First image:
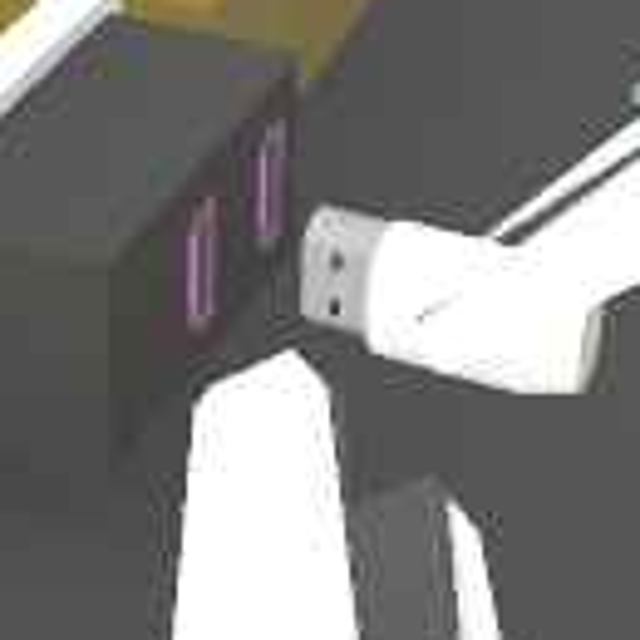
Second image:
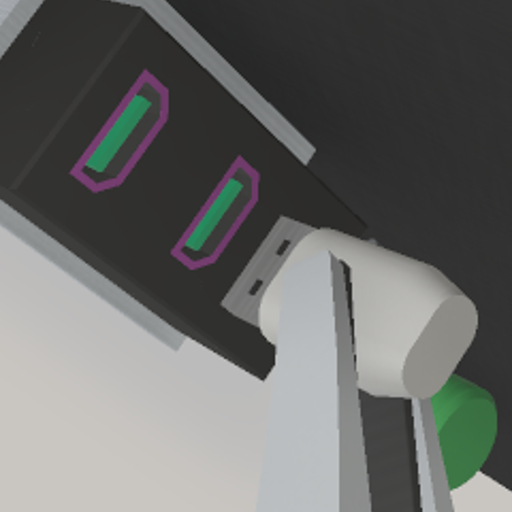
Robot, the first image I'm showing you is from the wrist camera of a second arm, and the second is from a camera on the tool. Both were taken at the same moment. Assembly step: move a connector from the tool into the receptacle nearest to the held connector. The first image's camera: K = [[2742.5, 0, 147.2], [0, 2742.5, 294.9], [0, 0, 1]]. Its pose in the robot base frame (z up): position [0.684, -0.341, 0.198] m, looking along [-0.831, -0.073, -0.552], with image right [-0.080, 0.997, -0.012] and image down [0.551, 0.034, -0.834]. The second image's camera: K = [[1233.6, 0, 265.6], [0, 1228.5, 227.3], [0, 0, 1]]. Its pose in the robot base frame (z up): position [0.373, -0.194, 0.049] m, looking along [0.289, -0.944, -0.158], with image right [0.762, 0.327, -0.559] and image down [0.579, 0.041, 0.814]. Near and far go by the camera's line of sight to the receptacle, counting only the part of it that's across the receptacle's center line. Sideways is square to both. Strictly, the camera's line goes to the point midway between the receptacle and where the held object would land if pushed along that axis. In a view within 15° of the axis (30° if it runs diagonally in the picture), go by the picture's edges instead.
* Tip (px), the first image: (308, 266)
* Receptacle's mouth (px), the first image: (200, 269)
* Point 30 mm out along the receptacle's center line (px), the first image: (442, 330)
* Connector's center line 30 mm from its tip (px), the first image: (560, 332)
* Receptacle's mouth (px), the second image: (220, 217)
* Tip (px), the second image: (260, 267)
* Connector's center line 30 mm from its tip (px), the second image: (418, 337)
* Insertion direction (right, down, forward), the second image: [-0.58, -0.25, 0.77]
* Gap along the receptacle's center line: 13.5 mm
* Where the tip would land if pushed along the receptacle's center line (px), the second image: (203, 241)
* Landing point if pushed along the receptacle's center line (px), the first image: (201, 239)

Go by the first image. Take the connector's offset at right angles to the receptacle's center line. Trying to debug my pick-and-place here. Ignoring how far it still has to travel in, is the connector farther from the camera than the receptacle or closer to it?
Closer
